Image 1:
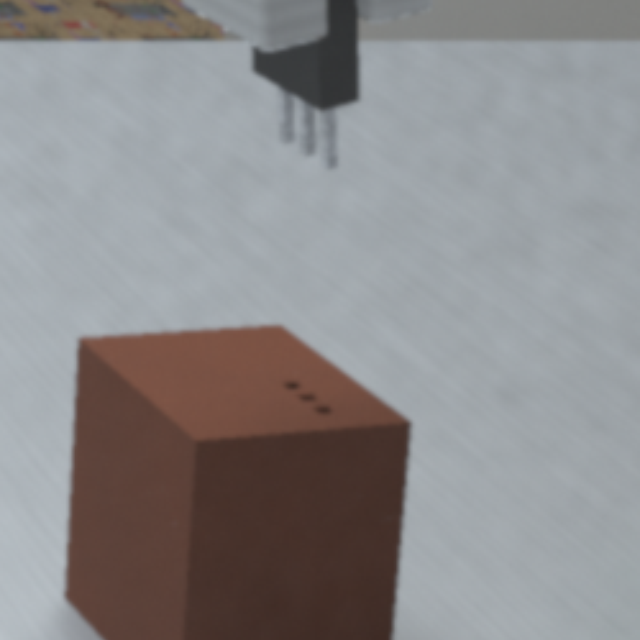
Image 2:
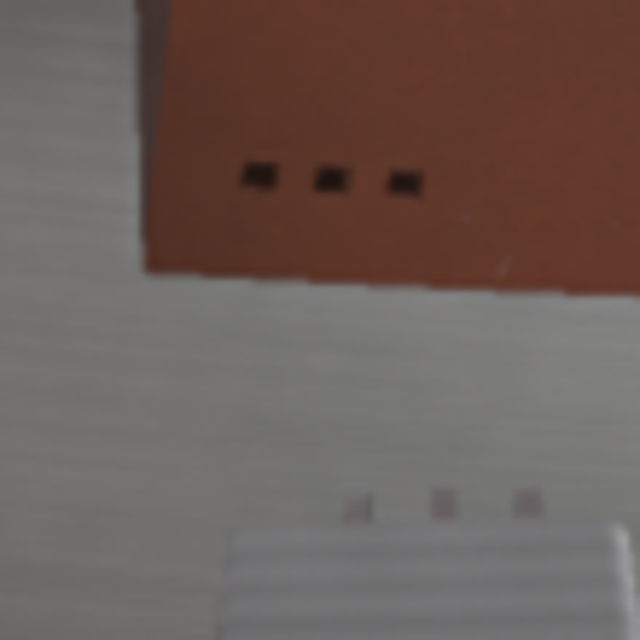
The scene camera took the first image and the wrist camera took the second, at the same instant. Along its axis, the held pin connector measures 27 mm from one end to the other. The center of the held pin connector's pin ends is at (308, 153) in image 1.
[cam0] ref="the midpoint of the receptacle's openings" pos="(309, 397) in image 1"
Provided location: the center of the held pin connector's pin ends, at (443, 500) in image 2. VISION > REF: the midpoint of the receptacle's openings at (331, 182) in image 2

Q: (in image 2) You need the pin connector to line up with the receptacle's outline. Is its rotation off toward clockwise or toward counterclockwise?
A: It's off toward counterclockwise.
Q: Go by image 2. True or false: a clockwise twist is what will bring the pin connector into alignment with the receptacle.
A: True
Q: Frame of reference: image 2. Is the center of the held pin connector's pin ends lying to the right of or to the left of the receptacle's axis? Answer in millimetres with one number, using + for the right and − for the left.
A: +4.3
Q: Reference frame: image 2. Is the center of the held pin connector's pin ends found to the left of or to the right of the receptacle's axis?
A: Right
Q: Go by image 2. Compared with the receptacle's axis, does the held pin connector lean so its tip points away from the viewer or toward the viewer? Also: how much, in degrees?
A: 11° away
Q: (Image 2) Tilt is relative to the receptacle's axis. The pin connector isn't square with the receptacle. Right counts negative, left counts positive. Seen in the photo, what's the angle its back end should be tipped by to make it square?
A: -4°
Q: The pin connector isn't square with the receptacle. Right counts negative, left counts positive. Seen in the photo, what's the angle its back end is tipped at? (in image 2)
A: 4°
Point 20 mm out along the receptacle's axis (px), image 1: (320, 253)
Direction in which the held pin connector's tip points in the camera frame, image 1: [-0.01, 0.89, 0.45]
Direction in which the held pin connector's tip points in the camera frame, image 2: [-0.01, -0.33, 0.94]
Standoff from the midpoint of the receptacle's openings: 32.4 mm
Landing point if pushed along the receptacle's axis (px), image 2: (392, 175)
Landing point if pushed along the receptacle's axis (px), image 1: (290, 387)
